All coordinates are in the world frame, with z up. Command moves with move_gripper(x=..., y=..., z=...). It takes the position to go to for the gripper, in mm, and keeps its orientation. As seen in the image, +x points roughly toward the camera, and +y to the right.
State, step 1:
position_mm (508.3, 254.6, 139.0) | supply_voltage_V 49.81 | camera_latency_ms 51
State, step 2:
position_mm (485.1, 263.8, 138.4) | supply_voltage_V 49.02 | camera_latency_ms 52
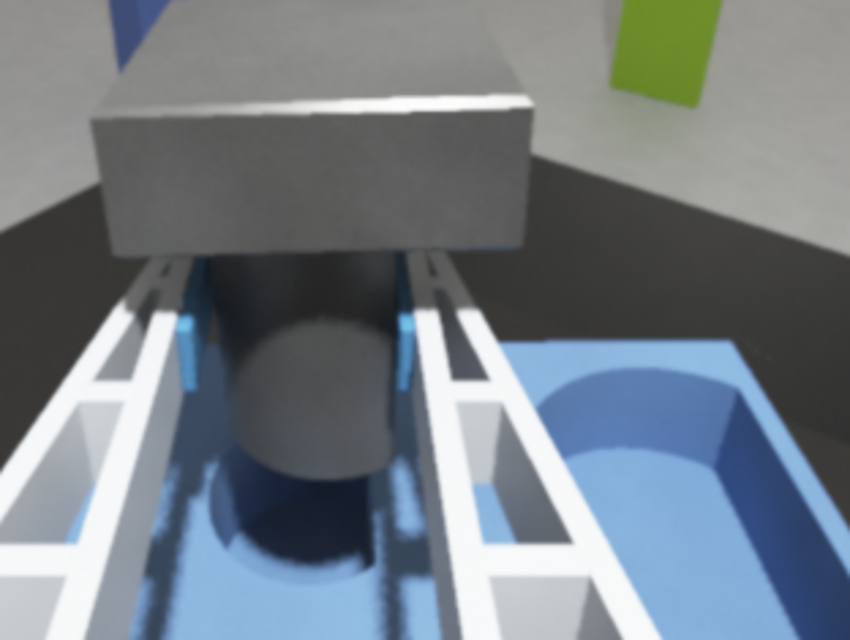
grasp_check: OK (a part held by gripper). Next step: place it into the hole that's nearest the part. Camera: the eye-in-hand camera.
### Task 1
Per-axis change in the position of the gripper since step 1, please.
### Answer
(-23.2, 9.2, -0.6)

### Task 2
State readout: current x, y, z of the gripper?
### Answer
(485.1, 263.8, 138.4)

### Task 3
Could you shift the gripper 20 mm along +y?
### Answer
move_gripper(x=485.1, y=283.8, z=138.4)
